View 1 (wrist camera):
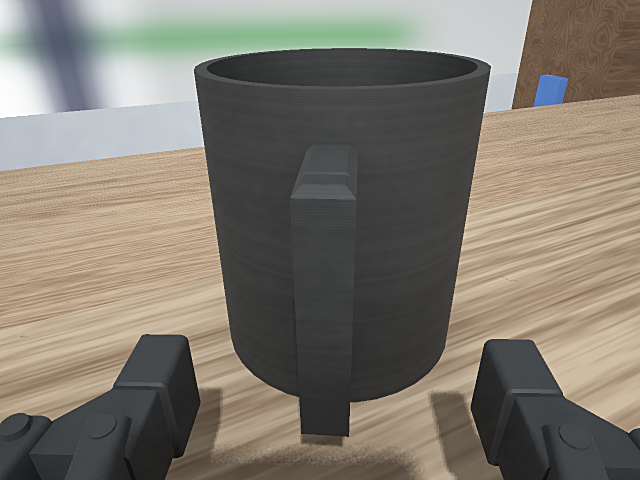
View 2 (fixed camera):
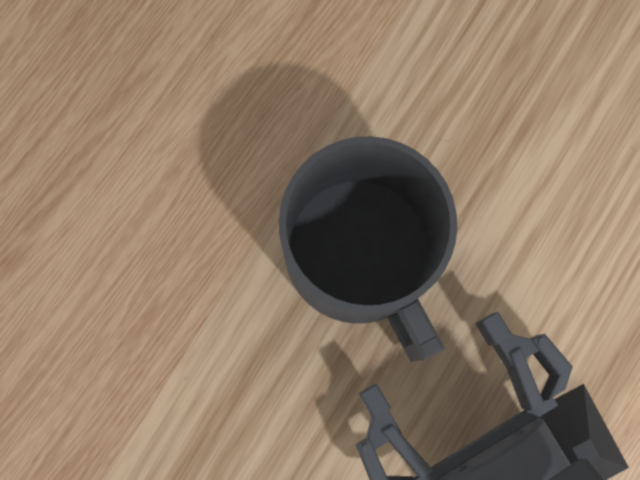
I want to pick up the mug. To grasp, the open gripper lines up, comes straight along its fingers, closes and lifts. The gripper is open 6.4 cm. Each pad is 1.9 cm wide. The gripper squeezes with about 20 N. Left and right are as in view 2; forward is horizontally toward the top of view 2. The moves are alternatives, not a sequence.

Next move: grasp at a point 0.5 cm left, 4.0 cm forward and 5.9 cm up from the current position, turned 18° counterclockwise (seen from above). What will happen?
It slips out as the fingers close.

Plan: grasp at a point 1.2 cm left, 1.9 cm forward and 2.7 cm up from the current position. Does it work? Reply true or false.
true

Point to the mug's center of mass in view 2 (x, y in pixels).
(367, 249)

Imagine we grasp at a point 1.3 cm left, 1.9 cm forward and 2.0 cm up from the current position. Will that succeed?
Yes.
